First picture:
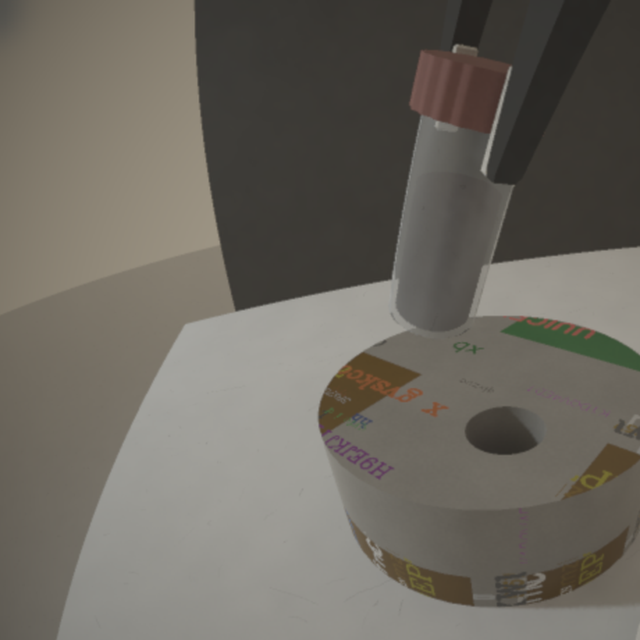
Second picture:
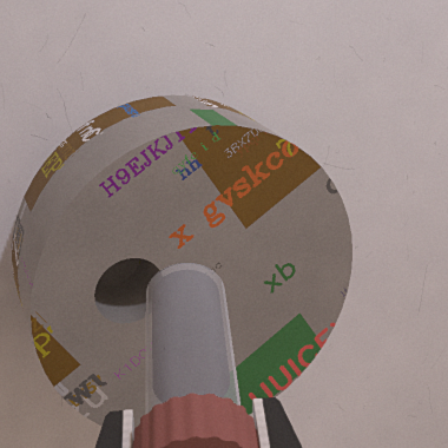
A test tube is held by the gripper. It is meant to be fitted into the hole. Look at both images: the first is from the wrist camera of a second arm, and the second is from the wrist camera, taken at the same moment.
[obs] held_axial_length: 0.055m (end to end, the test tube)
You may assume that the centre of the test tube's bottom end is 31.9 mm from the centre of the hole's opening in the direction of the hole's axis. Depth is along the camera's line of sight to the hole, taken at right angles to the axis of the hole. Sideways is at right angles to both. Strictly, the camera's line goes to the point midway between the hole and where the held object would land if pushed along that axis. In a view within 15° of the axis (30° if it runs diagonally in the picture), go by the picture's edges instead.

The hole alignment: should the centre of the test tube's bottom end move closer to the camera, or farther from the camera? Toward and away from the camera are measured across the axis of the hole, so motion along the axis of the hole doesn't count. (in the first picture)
Closer

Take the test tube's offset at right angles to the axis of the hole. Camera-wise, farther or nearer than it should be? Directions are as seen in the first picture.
Farther

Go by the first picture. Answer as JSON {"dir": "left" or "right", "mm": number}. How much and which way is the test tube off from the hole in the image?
{"dir": "left", "mm": 16}

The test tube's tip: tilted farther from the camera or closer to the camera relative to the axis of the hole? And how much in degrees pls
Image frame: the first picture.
14° farther

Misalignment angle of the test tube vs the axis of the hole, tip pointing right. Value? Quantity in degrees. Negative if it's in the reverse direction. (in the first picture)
-15

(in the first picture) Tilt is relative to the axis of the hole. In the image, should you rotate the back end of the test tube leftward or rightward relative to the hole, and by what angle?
Leftward, 15°

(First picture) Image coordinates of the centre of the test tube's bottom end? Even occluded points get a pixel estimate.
[431, 313]

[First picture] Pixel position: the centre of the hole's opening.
[505, 429]

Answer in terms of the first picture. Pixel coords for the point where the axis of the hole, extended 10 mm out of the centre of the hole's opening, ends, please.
[504, 395]

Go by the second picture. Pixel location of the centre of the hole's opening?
[130, 291]

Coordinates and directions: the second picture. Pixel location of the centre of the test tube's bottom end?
[185, 291]

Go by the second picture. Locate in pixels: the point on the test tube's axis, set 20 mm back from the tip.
[189, 349]

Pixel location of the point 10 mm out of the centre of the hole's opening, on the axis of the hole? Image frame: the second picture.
[139, 307]

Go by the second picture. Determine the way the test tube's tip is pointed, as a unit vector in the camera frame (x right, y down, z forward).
[-0.09, -0.50, 0.86]

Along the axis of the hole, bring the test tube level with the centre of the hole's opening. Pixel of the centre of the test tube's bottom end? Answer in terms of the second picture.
[147, 241]

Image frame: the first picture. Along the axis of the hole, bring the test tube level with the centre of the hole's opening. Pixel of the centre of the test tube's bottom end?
[443, 429]

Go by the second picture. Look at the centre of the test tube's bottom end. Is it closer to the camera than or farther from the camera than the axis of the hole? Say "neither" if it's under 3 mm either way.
Closer
